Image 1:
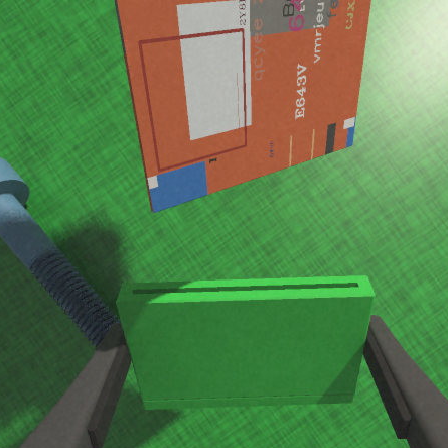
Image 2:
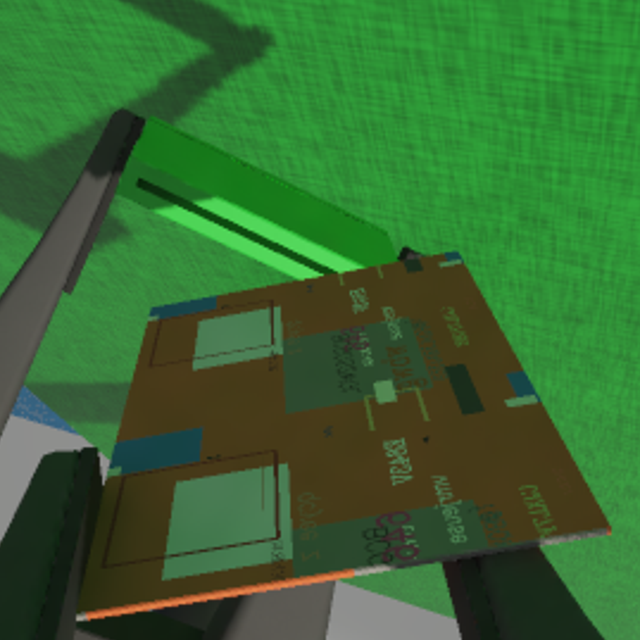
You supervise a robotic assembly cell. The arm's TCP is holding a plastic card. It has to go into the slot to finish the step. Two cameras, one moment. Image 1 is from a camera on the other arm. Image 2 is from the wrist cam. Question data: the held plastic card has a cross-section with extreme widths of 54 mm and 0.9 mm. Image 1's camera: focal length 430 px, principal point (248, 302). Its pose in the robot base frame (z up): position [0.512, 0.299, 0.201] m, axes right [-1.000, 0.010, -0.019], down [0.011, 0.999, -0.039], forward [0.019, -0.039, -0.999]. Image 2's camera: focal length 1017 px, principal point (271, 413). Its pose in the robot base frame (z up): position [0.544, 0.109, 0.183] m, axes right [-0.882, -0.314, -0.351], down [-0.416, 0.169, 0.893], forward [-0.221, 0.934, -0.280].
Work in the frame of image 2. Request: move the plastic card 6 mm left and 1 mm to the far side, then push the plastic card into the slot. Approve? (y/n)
No. Turn the plastic card 37° clockwise, as seen from its rear end. Then make that move, and push it straight in.
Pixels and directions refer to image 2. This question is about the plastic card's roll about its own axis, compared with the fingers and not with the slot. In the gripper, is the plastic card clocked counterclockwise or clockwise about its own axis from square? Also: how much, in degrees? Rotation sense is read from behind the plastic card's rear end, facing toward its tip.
counterclockwise, 10°
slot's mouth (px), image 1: (245, 288)
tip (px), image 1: (265, 174)
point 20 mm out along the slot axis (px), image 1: (243, 212)
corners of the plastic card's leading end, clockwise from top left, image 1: (158, 209), (345, 146), (348, 147), (160, 211)
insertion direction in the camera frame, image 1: [0.02, 0.78, 0.62]
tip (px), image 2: (303, 281)
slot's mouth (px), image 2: (265, 242)
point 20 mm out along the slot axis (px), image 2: (266, 276)
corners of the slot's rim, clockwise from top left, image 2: (141, 178), (387, 295), (382, 303), (137, 187)
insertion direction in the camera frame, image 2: [-0.01, -0.45, 0.89]
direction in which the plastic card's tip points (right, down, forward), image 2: [-0.01, -0.45, 0.89]
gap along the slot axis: 27 mm
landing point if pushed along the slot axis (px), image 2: (297, 235)
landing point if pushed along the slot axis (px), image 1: (265, 277)
